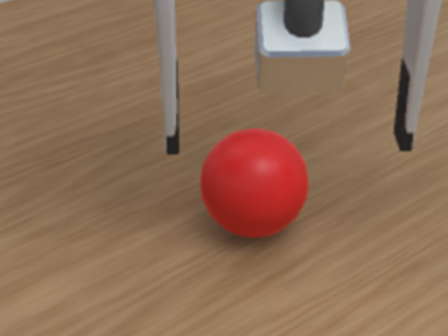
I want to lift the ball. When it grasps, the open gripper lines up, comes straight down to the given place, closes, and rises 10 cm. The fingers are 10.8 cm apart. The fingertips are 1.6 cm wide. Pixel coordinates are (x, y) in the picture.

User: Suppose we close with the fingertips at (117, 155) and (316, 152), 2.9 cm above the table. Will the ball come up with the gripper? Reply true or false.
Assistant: false
